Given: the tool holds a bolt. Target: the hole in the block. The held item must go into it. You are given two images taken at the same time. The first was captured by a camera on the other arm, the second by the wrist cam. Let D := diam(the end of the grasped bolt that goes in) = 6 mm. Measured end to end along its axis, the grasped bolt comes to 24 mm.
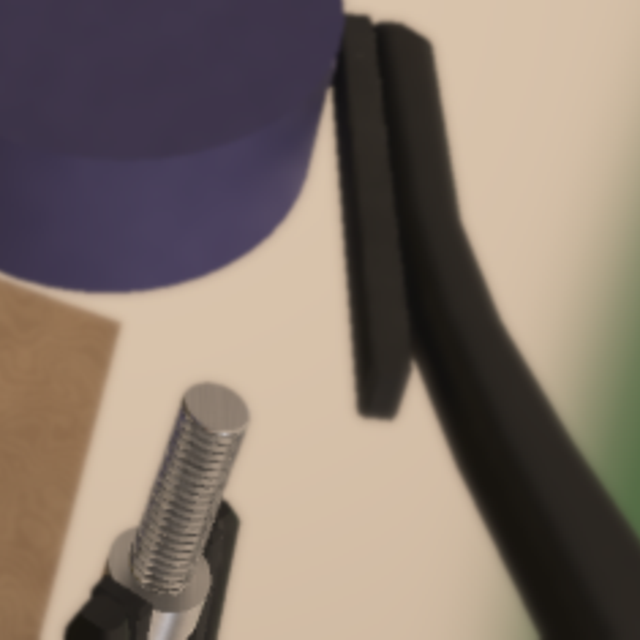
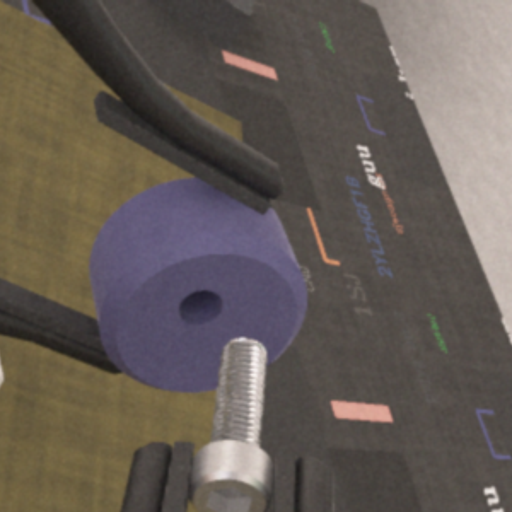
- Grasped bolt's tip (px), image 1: (217, 405)
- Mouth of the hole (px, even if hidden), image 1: (126, 172)
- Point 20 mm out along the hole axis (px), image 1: (108, 328)
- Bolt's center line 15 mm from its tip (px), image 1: (171, 533)
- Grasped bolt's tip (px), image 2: (244, 354)
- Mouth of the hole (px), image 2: (200, 308)
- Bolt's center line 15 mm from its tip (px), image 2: (235, 439)
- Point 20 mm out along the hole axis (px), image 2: (228, 403)
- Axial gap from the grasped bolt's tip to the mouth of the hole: 21.6 mm
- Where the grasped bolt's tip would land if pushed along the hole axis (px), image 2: (210, 250)
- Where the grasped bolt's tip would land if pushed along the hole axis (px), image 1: (252, 240)
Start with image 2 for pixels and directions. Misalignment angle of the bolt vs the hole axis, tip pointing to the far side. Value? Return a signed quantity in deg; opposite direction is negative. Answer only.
6
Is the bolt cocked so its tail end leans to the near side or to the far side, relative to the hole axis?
Near side
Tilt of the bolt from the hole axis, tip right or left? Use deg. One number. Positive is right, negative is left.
16
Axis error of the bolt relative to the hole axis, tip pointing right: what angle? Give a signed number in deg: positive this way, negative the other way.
16
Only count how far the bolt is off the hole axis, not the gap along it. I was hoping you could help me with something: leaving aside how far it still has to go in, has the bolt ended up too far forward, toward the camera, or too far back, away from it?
forward
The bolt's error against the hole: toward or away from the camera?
Toward
